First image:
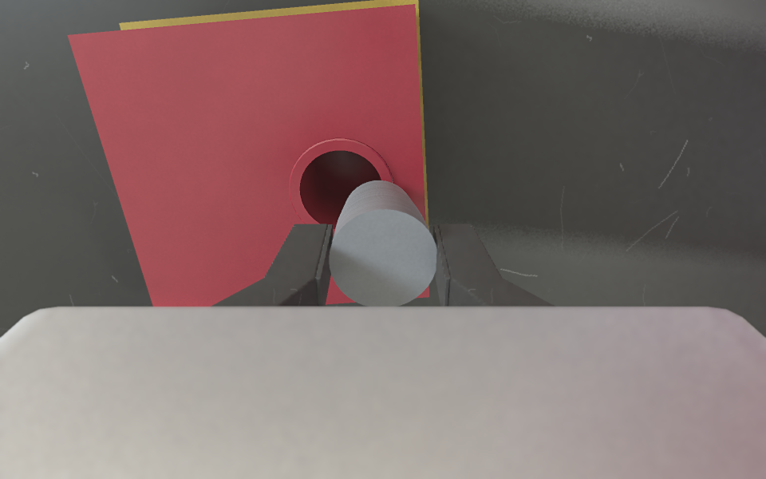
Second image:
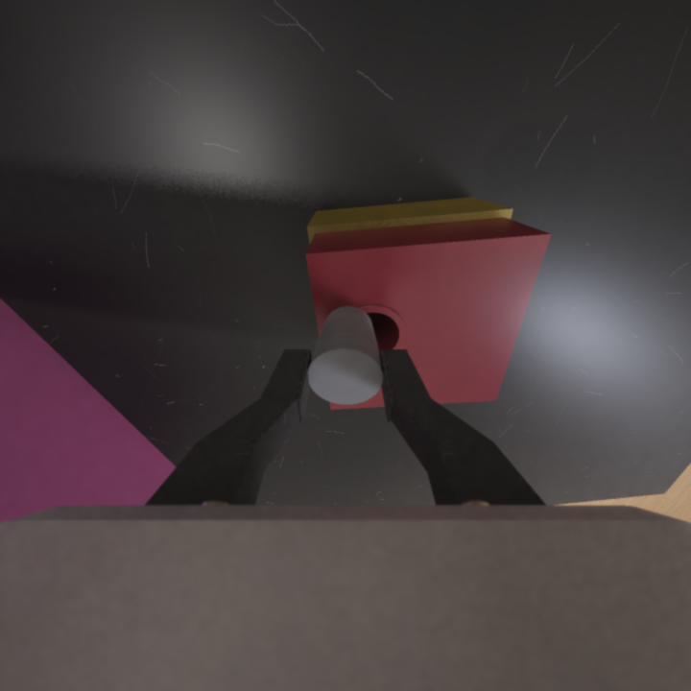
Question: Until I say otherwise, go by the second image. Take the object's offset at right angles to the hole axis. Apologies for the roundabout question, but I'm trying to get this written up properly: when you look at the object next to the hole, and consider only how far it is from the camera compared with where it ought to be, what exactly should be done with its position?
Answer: Move it farther from the camera

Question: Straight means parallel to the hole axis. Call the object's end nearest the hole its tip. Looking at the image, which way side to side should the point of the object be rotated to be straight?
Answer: Left

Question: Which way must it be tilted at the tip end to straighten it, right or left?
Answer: left

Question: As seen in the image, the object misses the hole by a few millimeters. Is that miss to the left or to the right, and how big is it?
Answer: To the left, 10.6 mm

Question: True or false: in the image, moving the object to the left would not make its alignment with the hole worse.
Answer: False

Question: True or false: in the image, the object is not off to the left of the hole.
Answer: False
